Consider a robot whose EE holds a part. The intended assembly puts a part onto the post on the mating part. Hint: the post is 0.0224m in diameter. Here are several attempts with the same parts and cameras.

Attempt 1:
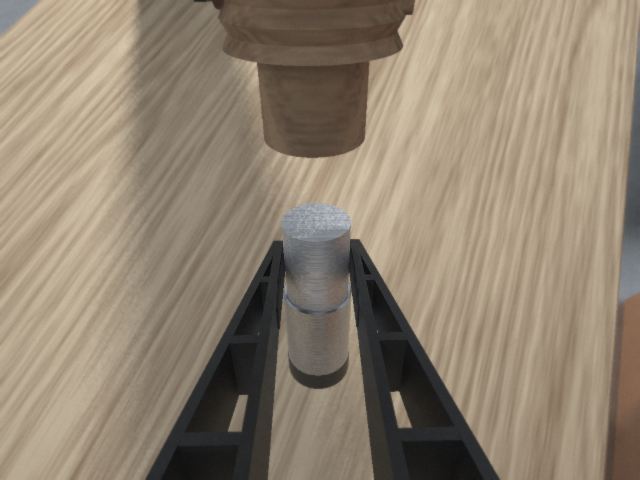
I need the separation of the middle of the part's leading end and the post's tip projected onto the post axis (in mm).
28.4 mm

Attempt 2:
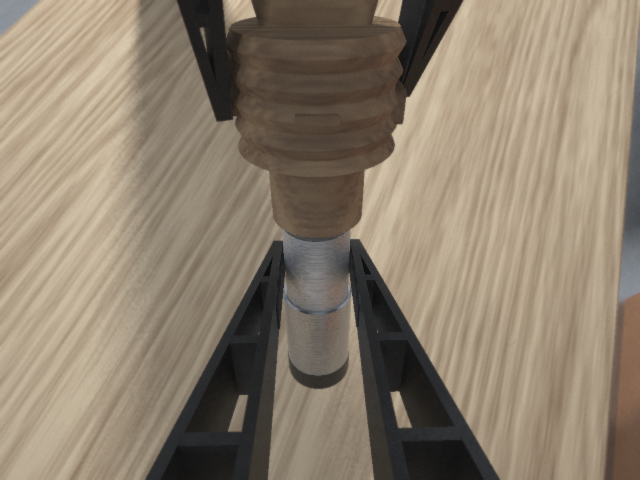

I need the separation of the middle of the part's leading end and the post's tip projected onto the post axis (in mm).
3.3 mm

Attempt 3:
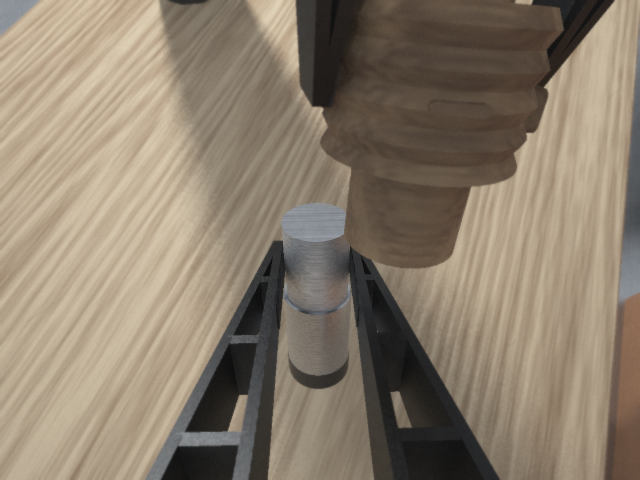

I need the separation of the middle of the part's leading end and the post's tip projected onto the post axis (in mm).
10.4 mm

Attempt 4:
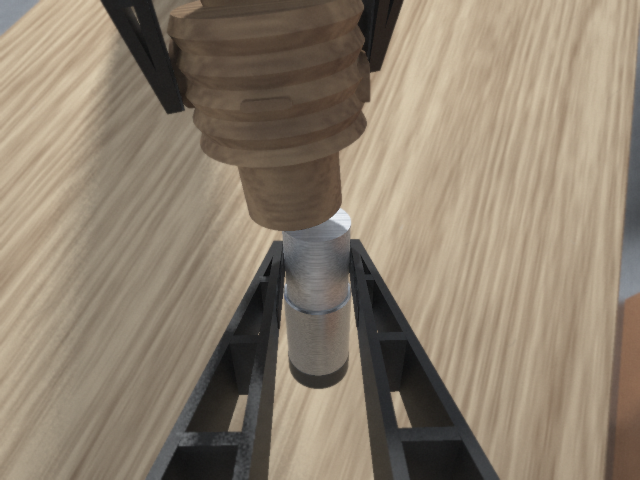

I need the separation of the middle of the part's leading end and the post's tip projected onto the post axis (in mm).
9.3 mm

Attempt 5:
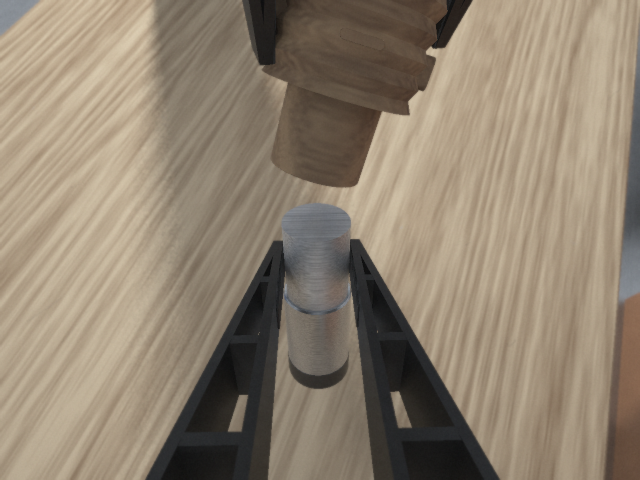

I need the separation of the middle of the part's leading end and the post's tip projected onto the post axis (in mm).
15.3 mm

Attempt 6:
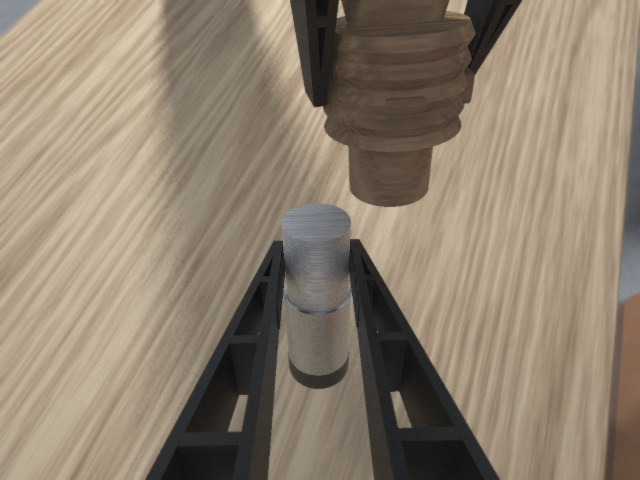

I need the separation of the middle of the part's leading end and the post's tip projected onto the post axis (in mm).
0.9 mm

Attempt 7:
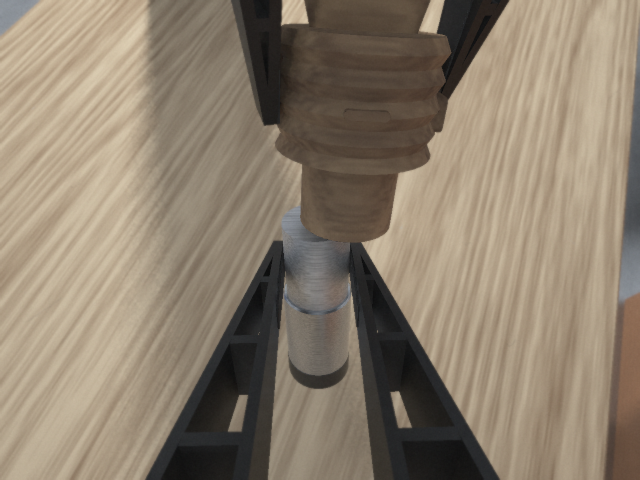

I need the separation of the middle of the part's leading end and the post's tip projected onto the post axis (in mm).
1.8 mm

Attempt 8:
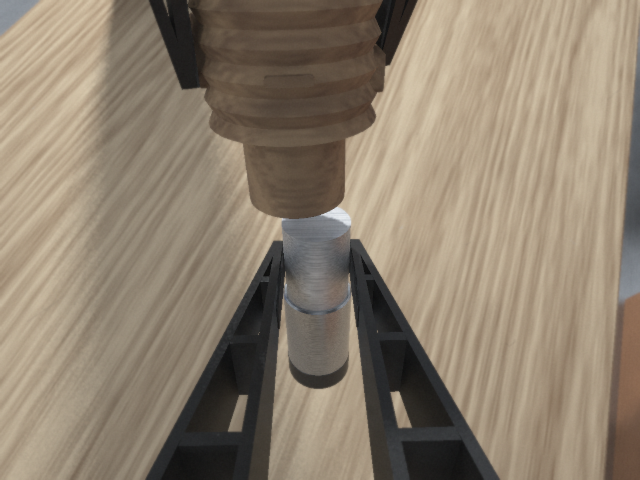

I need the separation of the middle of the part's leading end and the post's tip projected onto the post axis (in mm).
11.6 mm
